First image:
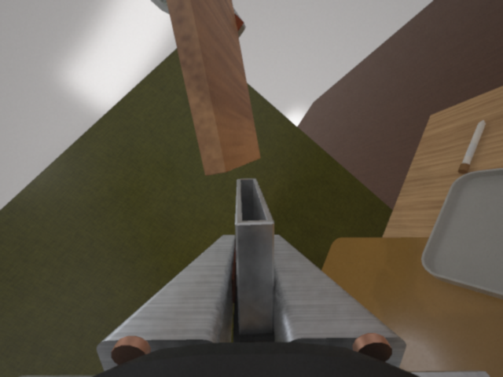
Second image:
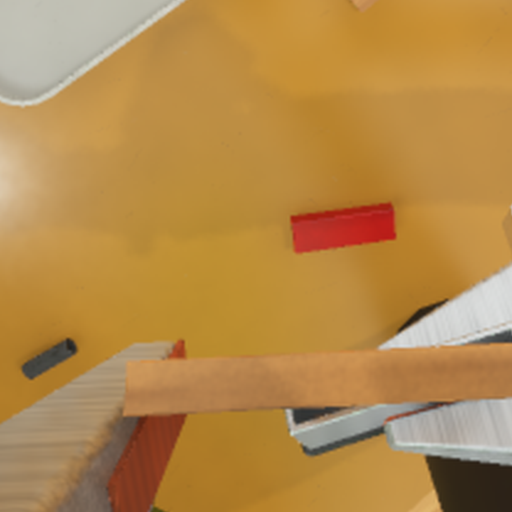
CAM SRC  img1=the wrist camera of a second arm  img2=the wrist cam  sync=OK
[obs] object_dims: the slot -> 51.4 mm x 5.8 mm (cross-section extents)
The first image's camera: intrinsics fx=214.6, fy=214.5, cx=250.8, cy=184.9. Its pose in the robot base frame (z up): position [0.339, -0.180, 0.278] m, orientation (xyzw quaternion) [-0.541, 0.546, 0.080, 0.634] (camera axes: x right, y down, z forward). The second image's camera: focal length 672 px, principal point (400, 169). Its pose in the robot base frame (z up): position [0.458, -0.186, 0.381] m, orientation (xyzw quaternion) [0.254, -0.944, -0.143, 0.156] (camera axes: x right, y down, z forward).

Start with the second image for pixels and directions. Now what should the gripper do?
Tilt the held tile's back end 11° up in the image, pivoting on its leading end. Twist it 15° counterclockwise, as seen from its back end. Shift the held tile 1 mm right and 3 mm up in the image. Then guide it straight in.

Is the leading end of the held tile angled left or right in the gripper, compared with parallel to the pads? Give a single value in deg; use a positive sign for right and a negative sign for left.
+3

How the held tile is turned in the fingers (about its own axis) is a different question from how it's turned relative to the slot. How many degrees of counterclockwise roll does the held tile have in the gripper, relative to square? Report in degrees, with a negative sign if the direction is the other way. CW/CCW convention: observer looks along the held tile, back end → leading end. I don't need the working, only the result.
0
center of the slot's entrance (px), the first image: (249, 192)
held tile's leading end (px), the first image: (241, 164)
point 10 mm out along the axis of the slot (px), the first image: (248, 164)
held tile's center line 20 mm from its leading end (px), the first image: (230, 105)
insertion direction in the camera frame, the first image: [0.01, 0.98, 0.22]
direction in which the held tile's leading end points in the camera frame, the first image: [0.19, 0.97, 0.15]
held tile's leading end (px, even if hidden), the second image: (403, 379)
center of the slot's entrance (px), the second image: (406, 375)
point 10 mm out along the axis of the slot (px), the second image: (406, 365)
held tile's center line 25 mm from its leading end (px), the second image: (398, 378)
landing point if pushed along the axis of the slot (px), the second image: (403, 388)
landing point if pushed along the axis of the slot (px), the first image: (242, 192)
